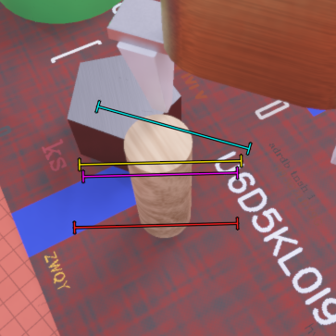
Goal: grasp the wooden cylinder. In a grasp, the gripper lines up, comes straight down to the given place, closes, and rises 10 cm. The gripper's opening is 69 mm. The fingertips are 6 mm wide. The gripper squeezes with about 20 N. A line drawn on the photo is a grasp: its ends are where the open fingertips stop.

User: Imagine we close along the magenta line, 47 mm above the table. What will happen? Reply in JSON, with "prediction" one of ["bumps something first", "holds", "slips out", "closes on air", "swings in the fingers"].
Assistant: {"prediction": "holds"}
